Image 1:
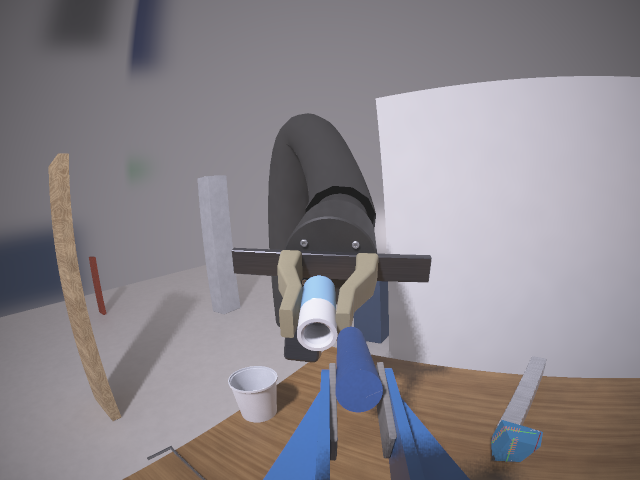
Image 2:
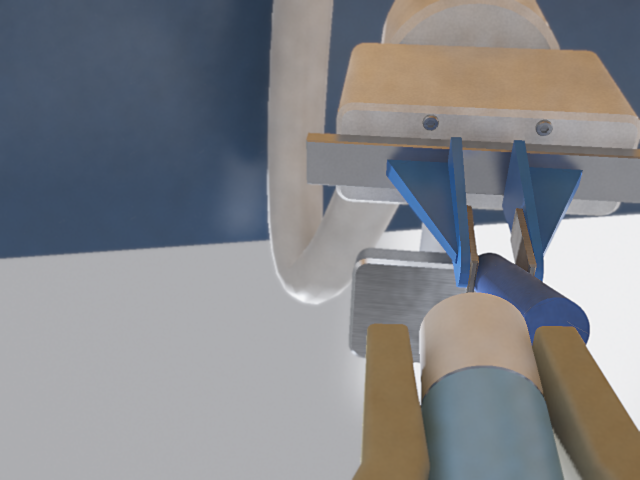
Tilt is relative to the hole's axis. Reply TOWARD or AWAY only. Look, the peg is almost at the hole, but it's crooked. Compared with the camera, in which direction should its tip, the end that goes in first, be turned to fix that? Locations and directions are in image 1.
TOWARD

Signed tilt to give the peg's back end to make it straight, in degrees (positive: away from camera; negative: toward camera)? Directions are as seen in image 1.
+24.1°

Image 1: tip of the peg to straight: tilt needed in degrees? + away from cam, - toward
-24.1°

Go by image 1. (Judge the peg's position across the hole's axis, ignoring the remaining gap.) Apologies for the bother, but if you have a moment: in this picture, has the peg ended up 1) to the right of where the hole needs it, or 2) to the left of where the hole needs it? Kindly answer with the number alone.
1

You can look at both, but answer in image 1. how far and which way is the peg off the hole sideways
15 mm right

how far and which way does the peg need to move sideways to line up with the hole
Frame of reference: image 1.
15 mm left
